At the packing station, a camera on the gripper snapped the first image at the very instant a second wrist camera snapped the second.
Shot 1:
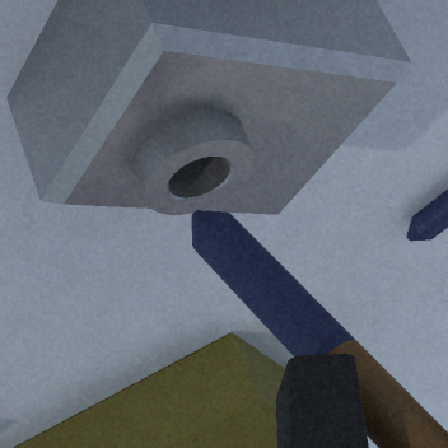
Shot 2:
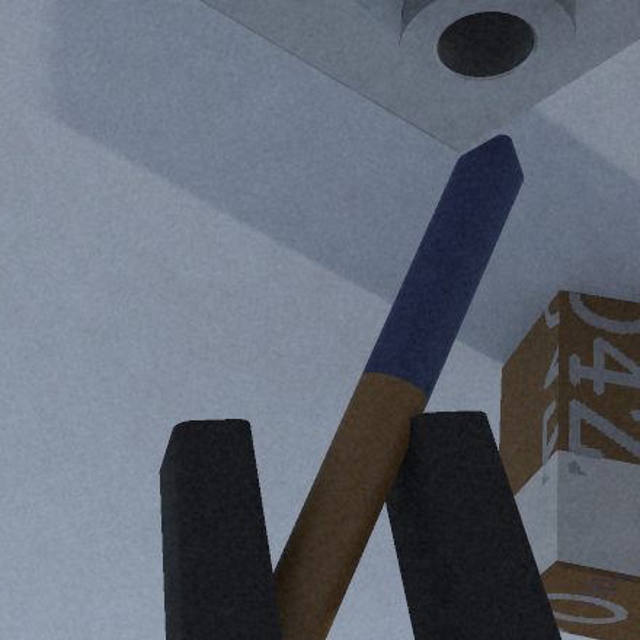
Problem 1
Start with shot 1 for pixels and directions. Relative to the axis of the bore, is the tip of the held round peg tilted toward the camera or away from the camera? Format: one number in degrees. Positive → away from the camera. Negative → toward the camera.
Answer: 8

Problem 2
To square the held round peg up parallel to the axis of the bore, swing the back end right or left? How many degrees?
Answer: left, 17°

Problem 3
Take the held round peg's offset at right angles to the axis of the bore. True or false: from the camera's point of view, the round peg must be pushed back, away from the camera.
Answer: True
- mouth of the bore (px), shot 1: (200, 179)
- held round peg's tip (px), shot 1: (196, 215)
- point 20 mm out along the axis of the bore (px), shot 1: (260, 322)
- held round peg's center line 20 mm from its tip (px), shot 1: (307, 330)
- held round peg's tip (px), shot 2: (504, 139)
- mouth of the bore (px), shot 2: (484, 47)
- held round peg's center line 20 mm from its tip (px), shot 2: (416, 338)
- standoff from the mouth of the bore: 6.7 mm
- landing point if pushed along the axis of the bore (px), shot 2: (506, 80)
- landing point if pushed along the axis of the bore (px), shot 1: (177, 168)

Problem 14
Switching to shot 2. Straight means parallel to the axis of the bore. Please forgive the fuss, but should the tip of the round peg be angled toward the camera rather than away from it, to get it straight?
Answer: No

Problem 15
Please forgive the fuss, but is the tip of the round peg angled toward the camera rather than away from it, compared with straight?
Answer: Yes
